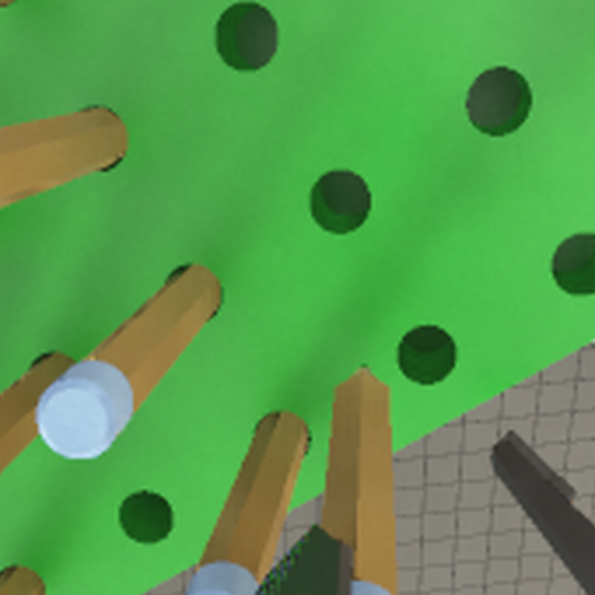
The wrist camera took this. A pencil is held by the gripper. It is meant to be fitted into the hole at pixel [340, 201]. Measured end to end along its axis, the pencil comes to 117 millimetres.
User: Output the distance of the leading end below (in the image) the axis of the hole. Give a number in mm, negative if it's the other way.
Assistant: +25.1

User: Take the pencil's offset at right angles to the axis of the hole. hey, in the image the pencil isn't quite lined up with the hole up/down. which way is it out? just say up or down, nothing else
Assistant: down

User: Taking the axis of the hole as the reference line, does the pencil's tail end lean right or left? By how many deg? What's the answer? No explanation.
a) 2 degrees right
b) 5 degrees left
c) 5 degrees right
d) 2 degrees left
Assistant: a

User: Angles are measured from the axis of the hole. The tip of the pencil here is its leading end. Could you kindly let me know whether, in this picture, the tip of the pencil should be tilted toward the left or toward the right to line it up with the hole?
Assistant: The tip should be tilted toward the right.

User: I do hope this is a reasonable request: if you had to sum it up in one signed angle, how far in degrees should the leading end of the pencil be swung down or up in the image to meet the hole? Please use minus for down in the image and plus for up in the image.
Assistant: -2°

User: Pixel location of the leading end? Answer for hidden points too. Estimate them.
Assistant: [363, 367]

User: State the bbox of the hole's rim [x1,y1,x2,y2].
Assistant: [309, 169, 371, 234]

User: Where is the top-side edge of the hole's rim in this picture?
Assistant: [340, 169]

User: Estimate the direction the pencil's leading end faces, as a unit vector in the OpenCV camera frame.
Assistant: [0.07, -0.43, 0.90]

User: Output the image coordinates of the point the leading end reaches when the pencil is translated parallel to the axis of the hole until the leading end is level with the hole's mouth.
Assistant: [365, 353]
